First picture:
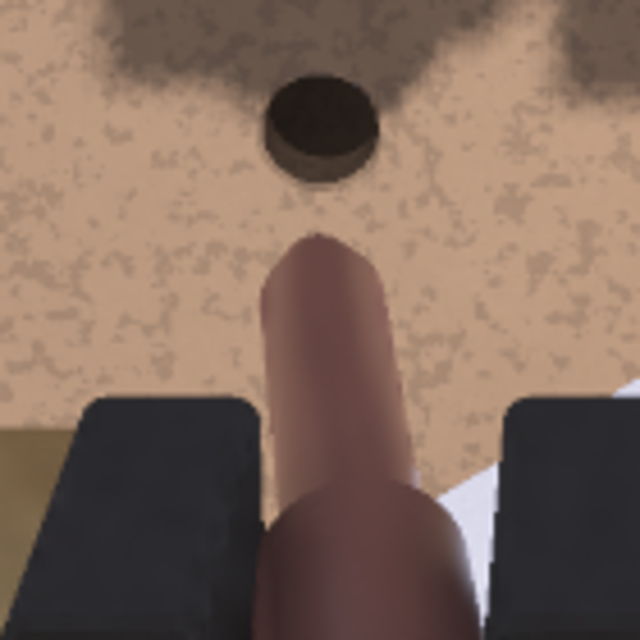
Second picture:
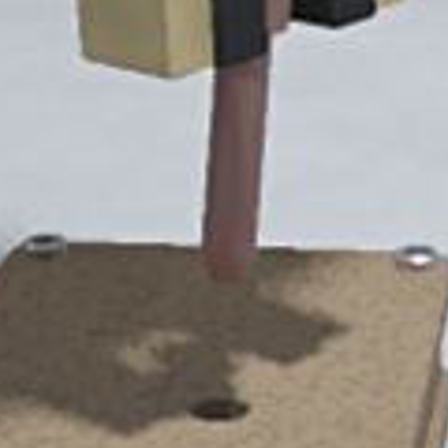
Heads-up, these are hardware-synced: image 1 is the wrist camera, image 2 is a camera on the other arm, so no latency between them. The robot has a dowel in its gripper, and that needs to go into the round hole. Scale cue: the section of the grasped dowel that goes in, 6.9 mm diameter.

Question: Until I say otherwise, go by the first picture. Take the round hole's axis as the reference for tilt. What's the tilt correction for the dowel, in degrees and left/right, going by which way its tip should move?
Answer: 8° right
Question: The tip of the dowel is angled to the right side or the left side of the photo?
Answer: It is angled to the left side.
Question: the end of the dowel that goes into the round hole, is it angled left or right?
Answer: left
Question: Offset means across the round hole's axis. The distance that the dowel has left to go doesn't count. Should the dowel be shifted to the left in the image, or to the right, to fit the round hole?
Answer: It should be shifted to the left.
